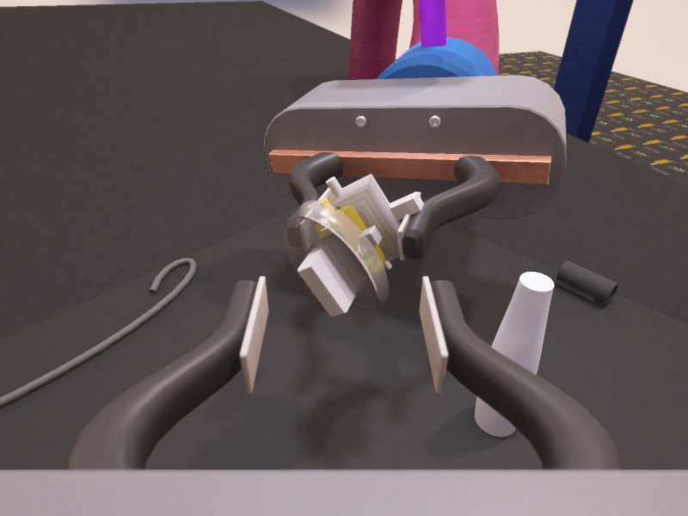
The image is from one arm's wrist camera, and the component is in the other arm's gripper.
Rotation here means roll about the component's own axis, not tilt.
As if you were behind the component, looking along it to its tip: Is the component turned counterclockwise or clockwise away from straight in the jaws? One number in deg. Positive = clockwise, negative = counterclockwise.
28
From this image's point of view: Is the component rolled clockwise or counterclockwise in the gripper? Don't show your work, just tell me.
Counterclockwise
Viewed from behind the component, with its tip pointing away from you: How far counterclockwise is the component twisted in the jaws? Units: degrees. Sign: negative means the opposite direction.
-28
